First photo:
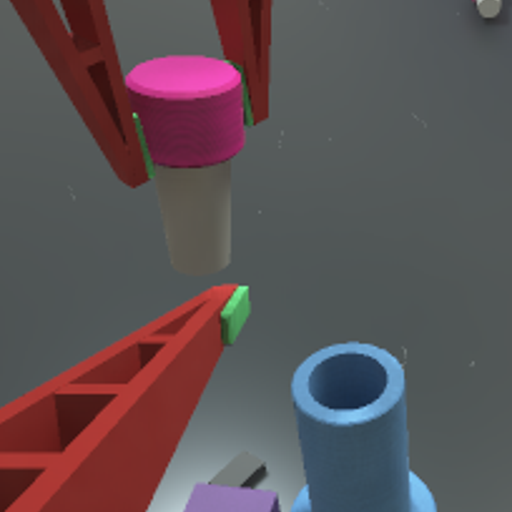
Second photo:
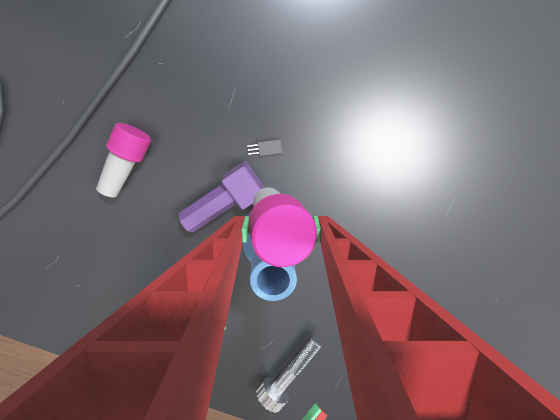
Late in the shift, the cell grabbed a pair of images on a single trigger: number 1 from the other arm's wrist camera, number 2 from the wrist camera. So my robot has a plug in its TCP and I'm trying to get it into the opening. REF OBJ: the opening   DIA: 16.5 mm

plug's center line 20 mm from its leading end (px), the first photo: (193, 180)
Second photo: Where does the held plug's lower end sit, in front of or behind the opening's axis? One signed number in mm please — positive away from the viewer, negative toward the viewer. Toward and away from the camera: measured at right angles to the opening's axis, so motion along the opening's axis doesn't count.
-44
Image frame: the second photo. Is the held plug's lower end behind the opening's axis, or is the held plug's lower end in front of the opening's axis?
in front
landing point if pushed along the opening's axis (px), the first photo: (209, 296)
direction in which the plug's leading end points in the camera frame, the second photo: [-0.17, -0.29, 0.94]
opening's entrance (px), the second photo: (273, 280)
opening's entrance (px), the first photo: (347, 380)
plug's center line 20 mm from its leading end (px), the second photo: (274, 215)
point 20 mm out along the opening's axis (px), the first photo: (340, 307)
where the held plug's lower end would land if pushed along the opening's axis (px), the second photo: (267, 195)
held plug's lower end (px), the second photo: (267, 201)
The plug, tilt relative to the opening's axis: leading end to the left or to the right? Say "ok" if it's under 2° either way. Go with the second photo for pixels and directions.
left
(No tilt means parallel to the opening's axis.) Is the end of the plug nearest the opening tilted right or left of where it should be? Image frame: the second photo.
left
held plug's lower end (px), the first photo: (200, 259)
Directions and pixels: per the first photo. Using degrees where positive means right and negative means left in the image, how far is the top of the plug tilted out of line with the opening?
6°
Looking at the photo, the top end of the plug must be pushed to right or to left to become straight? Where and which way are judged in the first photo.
left
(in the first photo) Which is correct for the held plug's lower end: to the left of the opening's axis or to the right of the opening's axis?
left
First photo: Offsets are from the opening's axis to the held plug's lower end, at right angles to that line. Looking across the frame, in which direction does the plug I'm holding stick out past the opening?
To the left.
